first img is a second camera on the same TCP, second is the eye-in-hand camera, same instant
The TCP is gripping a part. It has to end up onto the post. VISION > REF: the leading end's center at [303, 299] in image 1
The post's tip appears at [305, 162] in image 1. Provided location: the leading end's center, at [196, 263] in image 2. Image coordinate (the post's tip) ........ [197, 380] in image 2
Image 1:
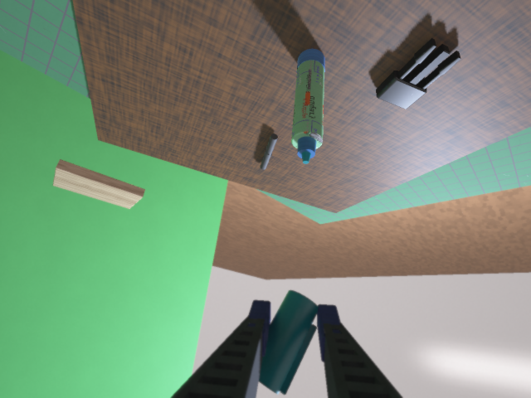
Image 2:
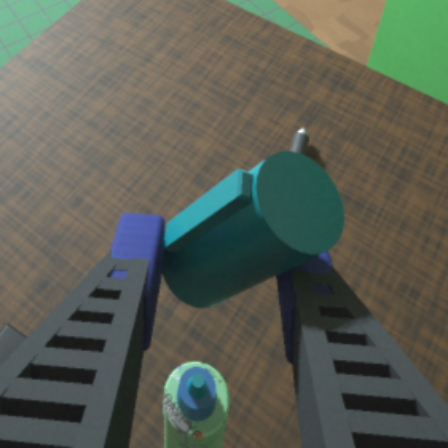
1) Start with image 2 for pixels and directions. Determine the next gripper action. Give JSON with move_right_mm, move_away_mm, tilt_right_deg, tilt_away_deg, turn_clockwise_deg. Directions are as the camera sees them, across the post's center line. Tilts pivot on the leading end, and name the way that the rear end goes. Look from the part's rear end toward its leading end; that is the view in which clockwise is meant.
{"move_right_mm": 2.1, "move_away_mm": 3.9, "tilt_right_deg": -25, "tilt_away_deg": 7, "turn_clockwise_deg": 0}
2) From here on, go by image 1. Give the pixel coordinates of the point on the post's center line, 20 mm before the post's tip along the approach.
[304, 194]
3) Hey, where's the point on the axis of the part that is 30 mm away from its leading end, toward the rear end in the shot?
[268, 368]
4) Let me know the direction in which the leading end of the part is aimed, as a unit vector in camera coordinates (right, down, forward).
[0.52, -0.74, 0.42]
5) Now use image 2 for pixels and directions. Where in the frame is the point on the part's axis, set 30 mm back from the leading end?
[282, 211]
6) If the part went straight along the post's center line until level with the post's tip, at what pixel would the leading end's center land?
[188, 395]
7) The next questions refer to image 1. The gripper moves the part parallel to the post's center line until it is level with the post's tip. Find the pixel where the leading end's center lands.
[310, 158]
